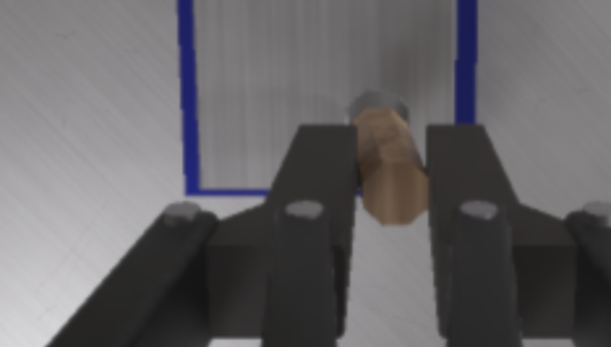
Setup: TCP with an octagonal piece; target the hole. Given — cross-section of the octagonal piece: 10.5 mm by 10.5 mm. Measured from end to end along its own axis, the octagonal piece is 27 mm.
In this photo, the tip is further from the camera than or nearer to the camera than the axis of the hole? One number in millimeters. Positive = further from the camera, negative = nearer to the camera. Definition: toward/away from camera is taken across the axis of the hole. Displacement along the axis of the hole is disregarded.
0.0

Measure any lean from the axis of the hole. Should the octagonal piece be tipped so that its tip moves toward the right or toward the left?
Its tip should move toward the right.

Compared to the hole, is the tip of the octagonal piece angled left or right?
Left.

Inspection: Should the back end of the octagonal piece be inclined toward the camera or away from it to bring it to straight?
The back end should be inclined 1.9° toward the camera.

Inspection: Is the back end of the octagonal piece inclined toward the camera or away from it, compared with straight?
The back end is inclined 1.9° away from the camera.

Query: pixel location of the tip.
(377, 135)

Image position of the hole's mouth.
(378, 121)

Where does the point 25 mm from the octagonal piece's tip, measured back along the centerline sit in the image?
(395, 190)

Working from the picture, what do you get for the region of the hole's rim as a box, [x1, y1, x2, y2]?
[348, 92, 408, 149]

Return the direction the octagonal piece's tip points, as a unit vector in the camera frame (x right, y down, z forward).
[-0.13, -0.23, 0.96]

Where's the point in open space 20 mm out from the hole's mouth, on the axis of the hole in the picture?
(376, 156)

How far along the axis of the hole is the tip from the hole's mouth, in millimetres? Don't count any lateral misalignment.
8.7 mm

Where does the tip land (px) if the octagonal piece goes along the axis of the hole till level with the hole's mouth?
(378, 121)

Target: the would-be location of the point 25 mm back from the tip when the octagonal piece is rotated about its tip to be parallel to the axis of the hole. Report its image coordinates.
(375, 185)

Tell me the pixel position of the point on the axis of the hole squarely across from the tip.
(377, 135)

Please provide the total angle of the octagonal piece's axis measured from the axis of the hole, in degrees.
7.5°
